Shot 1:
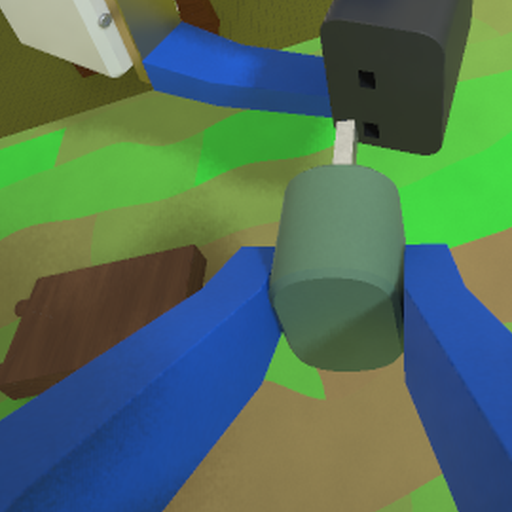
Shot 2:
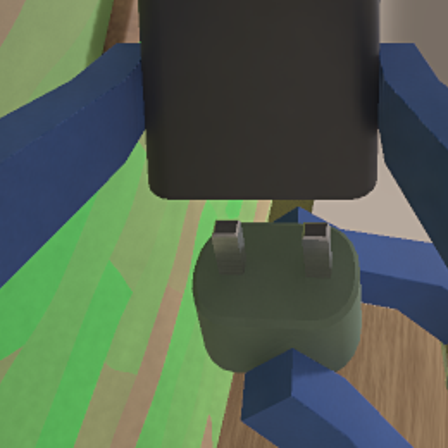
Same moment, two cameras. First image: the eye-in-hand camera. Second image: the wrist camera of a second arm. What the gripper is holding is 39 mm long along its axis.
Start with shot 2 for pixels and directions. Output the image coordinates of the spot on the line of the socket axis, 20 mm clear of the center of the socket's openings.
(239, 235)
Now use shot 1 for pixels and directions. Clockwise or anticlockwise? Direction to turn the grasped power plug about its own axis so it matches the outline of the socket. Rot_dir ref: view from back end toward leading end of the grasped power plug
clockwise
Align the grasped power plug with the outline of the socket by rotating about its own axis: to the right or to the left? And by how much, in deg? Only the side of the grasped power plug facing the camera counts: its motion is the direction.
right, 3.5 degrees
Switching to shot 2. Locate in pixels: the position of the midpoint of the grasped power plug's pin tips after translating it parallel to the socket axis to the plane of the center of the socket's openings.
(269, 152)
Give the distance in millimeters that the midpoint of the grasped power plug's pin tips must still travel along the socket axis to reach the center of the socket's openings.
20.8 mm
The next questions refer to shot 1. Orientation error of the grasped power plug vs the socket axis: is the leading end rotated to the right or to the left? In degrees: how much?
left, 12.8 degrees
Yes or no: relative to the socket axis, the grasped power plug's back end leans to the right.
yes
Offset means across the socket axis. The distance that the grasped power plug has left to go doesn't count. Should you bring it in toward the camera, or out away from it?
Out away from it
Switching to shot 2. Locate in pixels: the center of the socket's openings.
(237, 160)
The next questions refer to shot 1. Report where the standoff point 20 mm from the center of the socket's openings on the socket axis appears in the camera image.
(346, 168)
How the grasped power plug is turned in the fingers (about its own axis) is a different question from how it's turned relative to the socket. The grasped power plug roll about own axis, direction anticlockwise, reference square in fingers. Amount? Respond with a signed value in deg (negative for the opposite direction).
+3.5
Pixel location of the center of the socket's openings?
(369, 106)
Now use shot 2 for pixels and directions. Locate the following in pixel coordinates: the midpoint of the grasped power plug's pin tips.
(270, 228)
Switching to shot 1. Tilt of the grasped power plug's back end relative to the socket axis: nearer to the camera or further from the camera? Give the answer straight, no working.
nearer
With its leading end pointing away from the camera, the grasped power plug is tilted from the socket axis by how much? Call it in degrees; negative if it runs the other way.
+6.3
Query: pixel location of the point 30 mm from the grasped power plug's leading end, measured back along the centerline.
(344, 281)
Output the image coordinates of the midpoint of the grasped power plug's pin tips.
(353, 157)
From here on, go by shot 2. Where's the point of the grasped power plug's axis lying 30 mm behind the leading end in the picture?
(280, 300)
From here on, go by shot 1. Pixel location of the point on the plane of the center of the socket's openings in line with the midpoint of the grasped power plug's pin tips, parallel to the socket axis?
(377, 91)
